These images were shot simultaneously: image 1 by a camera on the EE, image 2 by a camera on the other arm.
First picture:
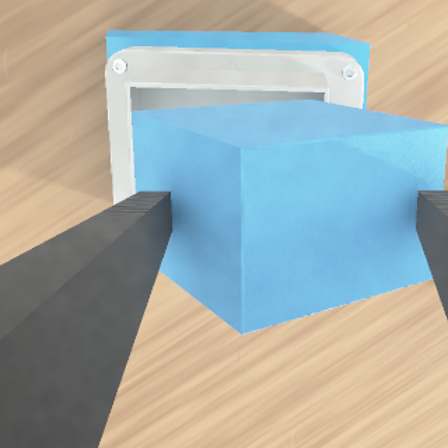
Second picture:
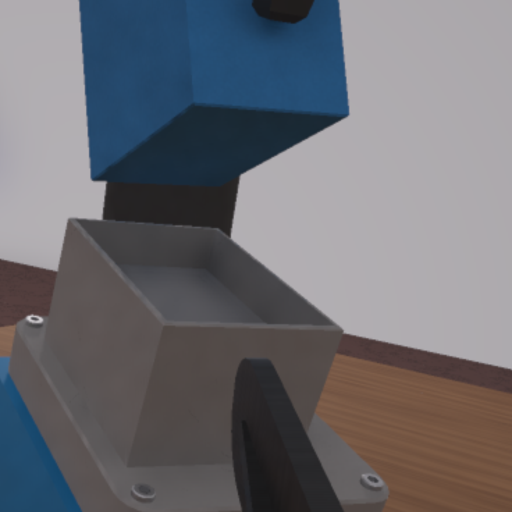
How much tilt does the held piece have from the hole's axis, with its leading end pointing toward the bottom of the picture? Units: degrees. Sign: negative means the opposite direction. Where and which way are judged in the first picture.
1
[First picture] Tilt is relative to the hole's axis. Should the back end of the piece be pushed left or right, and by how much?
Left, 35°
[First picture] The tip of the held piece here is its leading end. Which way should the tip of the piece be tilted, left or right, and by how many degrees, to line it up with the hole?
Right, 35 degrees
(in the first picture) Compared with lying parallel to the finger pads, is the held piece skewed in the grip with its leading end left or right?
left
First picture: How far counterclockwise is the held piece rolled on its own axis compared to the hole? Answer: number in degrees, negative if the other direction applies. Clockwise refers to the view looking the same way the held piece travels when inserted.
0
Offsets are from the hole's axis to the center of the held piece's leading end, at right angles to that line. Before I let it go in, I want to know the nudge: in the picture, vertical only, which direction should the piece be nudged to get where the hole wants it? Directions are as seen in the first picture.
Down
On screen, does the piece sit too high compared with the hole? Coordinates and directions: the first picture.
Yes
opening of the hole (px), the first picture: (227, 157)
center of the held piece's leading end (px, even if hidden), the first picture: (228, 172)
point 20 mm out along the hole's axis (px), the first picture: (220, 175)
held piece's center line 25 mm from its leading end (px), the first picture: (281, 193)
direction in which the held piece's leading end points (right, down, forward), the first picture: [-0.57, -0.24, 0.79]
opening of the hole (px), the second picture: (195, 268)
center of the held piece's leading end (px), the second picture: (208, 152)
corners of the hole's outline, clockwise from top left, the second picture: (75, 219), (216, 229), (335, 325), (167, 320)
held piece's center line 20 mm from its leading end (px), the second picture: (202, 64)
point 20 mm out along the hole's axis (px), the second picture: (217, 185)
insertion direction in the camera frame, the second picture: [-0.18, 0.88, 0.44]
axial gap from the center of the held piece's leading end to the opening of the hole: 27 mm
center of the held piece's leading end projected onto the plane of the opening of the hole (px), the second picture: (179, 263)
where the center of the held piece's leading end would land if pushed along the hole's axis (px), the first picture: (236, 148)
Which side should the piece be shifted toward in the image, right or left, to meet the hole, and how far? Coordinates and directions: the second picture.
Right, 4 mm
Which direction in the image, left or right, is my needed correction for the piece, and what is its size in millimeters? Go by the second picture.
Right, 4 mm
